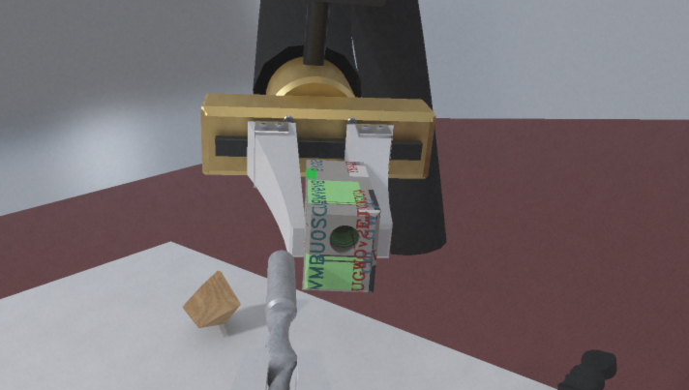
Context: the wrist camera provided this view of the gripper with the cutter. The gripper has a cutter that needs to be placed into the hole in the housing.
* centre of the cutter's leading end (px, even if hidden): (281, 261)
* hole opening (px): (344, 239)
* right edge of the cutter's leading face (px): (291, 260)
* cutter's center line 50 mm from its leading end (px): (281, 342)
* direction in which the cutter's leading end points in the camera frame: [-0.05, -0.29, 0.95]
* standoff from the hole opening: 4.0 mm
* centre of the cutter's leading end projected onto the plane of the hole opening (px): (281, 256)
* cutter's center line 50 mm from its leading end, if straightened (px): (273, 342)

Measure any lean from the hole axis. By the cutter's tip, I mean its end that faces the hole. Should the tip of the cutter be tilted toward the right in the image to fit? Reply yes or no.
yes

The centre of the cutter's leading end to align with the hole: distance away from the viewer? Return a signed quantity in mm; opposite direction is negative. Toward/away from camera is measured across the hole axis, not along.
-5.7

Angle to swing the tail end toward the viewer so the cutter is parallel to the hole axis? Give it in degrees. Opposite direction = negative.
0
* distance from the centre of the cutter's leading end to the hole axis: 23.1 mm
